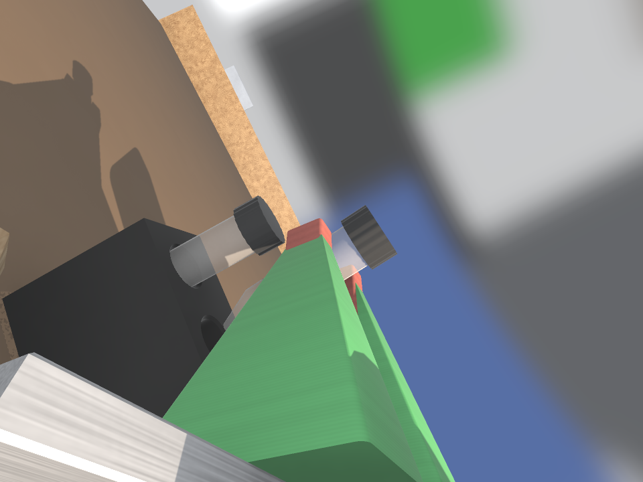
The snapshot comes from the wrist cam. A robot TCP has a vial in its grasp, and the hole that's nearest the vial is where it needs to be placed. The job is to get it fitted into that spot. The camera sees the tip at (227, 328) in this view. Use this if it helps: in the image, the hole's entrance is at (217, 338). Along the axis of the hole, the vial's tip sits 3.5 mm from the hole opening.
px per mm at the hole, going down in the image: 3.3
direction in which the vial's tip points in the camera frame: [-0.83, 0.54, 0.14]
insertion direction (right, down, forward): [-0.88, 0.47, 0.09]
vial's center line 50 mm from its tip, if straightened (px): (373, 251)
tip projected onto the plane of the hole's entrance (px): (217, 333)
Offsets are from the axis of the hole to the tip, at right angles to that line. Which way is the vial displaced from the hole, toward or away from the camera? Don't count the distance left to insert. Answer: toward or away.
away
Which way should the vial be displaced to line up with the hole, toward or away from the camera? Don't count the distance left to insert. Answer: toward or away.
toward
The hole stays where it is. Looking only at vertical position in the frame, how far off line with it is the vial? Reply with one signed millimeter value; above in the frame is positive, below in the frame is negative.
+1.5 mm
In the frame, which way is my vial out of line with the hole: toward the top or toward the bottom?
top
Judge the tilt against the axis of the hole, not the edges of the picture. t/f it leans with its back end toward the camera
true
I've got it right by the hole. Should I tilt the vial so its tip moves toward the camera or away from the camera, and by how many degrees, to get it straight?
Tip toward the camera, 4°
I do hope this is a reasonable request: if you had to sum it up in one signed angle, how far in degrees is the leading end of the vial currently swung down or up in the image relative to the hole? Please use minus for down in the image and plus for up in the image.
-5°
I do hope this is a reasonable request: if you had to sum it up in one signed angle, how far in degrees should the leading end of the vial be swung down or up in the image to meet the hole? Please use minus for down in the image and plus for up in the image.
+5°
